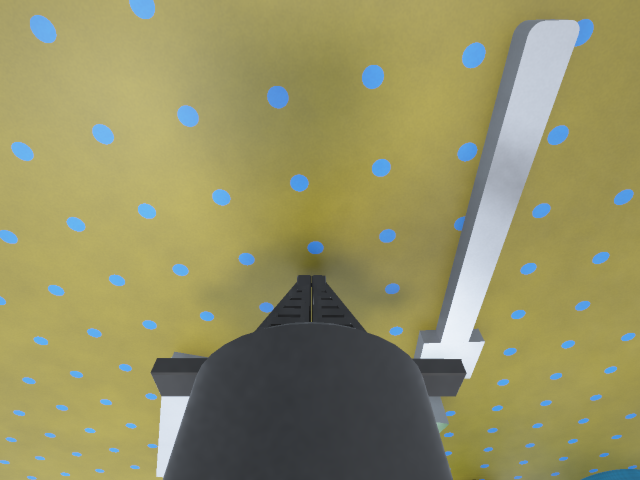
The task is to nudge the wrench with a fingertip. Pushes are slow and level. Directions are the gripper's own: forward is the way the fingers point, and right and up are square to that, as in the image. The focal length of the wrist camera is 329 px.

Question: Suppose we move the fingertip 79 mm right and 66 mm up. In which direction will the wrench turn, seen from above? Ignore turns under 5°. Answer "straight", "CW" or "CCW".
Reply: CW

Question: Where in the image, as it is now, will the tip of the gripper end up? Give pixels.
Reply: (552, 134)

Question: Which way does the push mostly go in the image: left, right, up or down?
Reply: right

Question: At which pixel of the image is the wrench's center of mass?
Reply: (471, 270)

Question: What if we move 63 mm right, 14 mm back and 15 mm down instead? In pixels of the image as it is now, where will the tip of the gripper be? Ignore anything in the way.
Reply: (455, 328)

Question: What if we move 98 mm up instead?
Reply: (314, 10)

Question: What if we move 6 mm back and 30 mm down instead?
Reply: (310, 337)
